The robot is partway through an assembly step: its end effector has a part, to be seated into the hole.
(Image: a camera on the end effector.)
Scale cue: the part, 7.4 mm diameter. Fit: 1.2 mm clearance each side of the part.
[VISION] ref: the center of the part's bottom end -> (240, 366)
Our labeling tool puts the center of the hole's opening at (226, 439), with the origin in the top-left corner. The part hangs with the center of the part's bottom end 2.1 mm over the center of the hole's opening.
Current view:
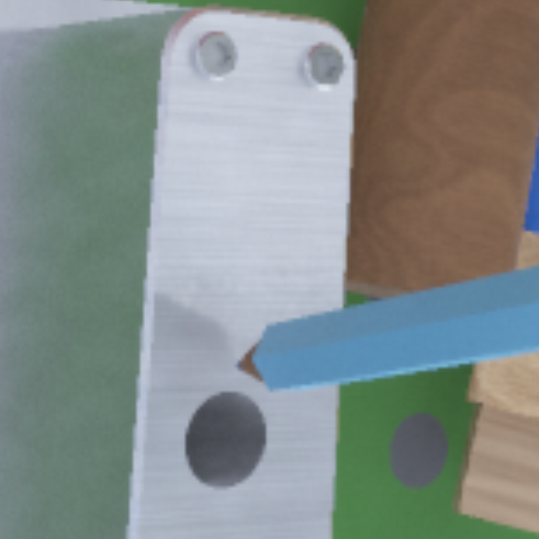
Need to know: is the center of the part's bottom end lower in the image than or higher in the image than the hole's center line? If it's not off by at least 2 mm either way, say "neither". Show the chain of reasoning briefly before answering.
Leading end at (240, 366), hole at (226, 439)
Gap along the axis ≈ 2.1 mm
Pushed straight in, it lands at (229, 364)
Its miss has a component of 74.5 px up in the image
Scale that way ≈ 10.03 px/mm
Offset = 74.5 / 10.03 = 7.4 mm
=> Higher

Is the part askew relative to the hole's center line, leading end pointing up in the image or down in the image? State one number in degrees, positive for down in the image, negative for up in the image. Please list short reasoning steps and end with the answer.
Leading end at (240, 366)
30 mm back along its center line: (401, 335)
If it were straight, that would be at (411, 393)
The difference has a component of 55.0 px up in the image
At about 11.32 px/mm, that's 55.0 / 11.32 = 4.9 mm
Its back end leans asin(4.9 / 30) = 9° that way, so its leading end points down in the image
=> 9

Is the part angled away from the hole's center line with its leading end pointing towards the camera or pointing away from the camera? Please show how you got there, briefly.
Leading end at (240, 366)
30 mm back along its center line: (401, 335)
If it were straight, that would be at (411, 393)
The difference has a component of 16.7 px towards the camera
At about 8.8 px/mm, that's 16.7 / 8.8 = 1.9 mm
Its back end leans asin(1.9 / 30) = 4° that way, so its leading end points away from the camera
=> Away

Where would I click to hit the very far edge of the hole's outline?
(265, 446)

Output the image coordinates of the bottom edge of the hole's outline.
(215, 487)

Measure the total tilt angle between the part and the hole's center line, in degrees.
10 deg

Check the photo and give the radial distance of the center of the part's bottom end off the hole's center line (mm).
7.6 mm
